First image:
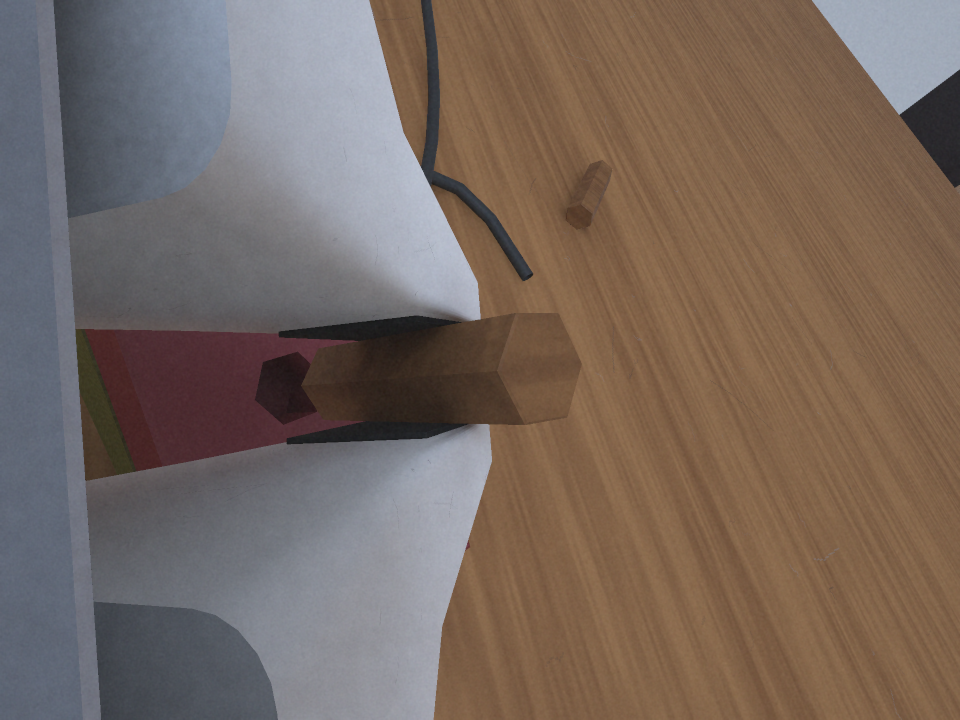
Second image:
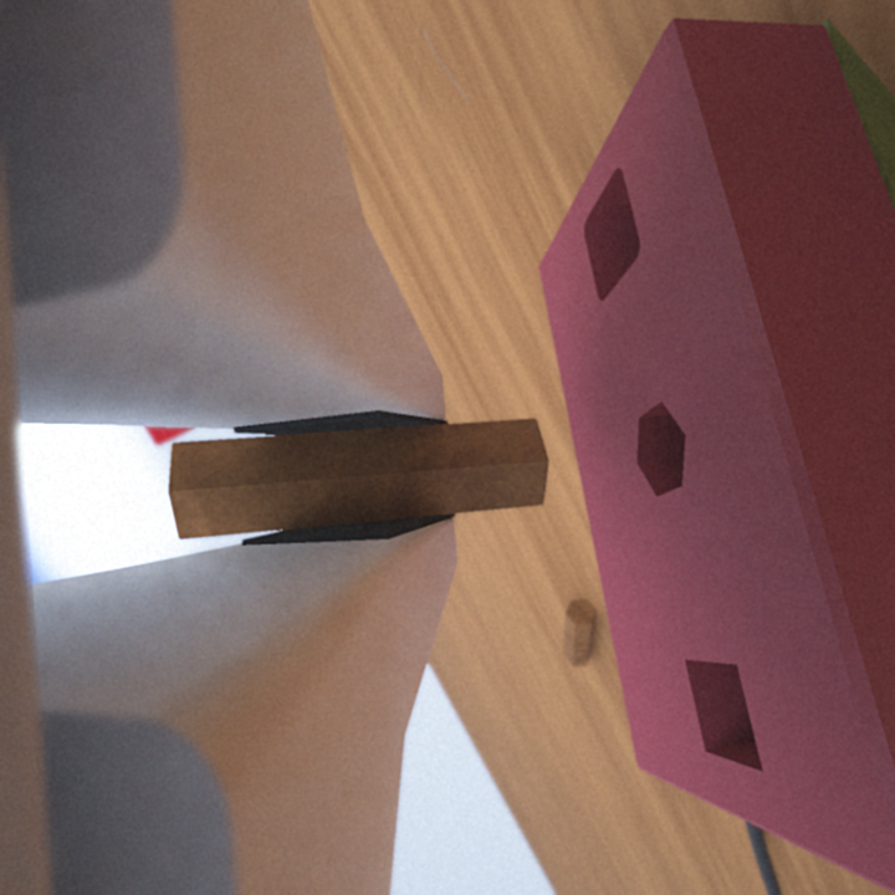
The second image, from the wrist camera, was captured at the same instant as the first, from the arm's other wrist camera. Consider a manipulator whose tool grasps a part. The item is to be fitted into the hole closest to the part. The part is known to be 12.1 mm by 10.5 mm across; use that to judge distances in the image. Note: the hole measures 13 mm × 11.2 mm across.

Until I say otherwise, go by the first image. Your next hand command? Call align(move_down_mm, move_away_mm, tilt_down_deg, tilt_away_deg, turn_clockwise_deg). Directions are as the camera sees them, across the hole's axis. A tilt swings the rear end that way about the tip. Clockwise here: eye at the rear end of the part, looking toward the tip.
align(0.0, 0.2, -1, 1, -14)

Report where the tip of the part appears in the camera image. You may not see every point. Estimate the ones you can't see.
(338, 382)

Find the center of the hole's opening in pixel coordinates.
(290, 387)

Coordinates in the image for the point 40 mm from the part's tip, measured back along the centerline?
(533, 367)

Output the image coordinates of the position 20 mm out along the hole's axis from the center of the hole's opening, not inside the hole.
(348, 381)

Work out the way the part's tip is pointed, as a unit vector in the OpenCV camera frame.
[-0.66, 0.07, 0.75]

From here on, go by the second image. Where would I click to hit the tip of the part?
(532, 462)

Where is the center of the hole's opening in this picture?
(659, 450)

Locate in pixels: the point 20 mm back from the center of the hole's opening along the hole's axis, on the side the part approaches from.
(512, 464)

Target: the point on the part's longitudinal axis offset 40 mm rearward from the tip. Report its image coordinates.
(194, 489)

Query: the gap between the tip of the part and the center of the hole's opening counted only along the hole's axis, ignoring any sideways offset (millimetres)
17.5 mm

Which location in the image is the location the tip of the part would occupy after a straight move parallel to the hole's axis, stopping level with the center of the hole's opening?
(660, 449)

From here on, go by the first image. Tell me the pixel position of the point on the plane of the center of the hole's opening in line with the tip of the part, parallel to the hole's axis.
(289, 388)
